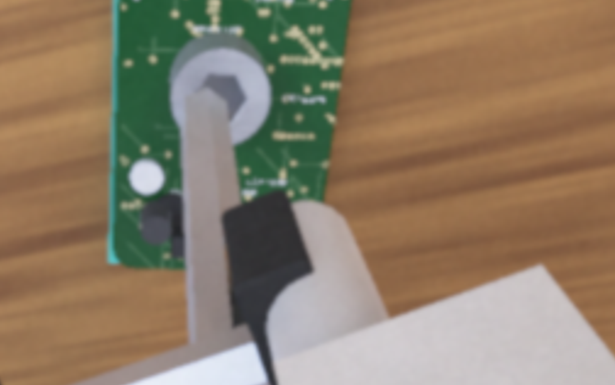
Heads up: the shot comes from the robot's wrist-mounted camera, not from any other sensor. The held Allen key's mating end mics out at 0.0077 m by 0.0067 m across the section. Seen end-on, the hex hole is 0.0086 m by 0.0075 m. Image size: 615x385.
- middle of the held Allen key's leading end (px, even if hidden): (203, 110)
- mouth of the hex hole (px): (220, 99)
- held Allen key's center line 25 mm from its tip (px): (208, 172)
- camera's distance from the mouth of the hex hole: 18.0 cm
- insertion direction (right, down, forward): [0.00, -0.56, 0.83]
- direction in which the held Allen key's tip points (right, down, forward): [0.02, -0.57, 0.82]
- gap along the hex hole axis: 6 mm
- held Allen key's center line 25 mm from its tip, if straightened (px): (211, 170)
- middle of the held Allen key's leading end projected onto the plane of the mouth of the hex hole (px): (201, 97)
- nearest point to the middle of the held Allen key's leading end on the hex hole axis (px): (223, 111)

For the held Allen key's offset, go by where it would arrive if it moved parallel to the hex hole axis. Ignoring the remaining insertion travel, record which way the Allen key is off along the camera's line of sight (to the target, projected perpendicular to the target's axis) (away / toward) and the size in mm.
Toward, 1 mm

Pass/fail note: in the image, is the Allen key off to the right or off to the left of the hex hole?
Off to the left

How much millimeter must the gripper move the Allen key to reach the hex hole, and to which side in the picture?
3 mm to the right

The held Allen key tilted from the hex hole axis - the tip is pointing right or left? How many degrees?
1 deg right
